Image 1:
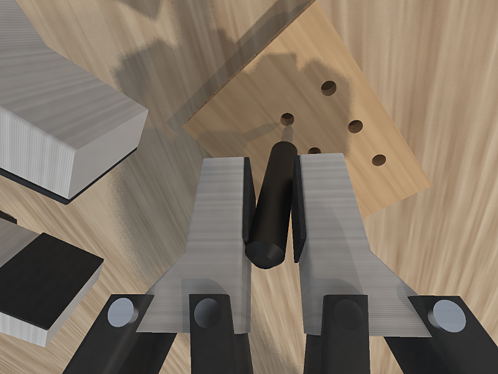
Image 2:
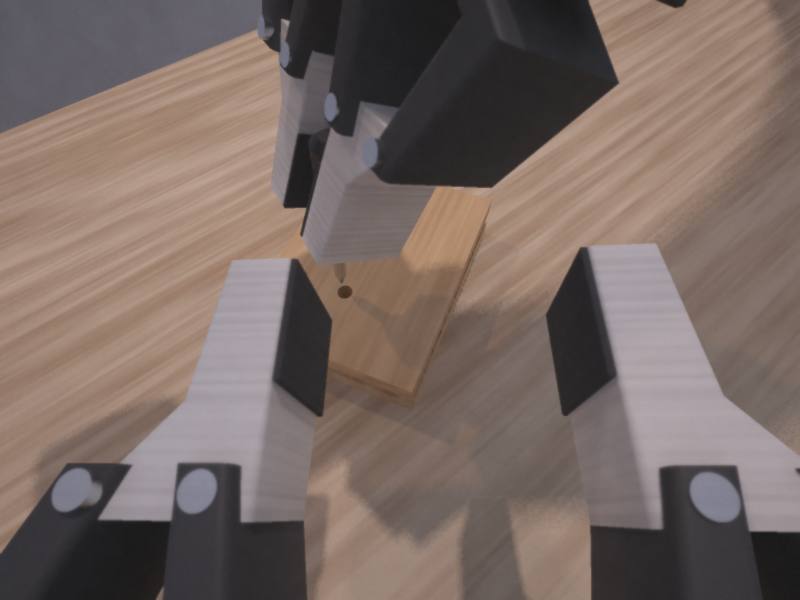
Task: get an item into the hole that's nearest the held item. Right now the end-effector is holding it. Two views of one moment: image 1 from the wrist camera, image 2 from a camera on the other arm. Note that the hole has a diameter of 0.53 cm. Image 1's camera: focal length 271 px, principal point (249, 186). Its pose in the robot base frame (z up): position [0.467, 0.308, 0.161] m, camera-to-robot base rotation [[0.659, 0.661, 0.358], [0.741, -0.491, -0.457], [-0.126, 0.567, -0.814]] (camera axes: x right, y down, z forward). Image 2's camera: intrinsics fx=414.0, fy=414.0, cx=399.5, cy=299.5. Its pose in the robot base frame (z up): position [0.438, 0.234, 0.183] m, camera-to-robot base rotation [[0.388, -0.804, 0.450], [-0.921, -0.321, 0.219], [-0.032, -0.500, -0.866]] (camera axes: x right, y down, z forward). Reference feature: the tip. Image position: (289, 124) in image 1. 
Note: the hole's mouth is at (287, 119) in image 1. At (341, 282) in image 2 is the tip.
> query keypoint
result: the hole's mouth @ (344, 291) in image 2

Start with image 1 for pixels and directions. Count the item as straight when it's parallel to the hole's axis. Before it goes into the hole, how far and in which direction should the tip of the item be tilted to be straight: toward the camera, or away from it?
4° away from the camera
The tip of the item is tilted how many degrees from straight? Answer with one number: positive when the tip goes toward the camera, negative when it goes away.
+4°
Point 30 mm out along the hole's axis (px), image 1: (286, 157)
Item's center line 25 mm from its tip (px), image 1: (282, 162)
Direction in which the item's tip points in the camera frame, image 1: [0.20, -0.63, 0.75]
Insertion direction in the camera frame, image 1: [0.13, -0.57, 0.81]
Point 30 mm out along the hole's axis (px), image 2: (329, 237)
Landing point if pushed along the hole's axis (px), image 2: (343, 289)
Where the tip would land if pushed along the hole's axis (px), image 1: (289, 119)
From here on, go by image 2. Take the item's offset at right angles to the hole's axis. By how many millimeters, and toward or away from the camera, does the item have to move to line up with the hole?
1.0 mm toward the camera.
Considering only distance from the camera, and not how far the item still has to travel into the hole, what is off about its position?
It is too far from the camera
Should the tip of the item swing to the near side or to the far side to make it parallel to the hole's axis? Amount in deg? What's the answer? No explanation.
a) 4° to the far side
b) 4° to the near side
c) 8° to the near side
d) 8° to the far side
b
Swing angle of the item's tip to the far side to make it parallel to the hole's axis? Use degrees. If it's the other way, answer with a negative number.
-4
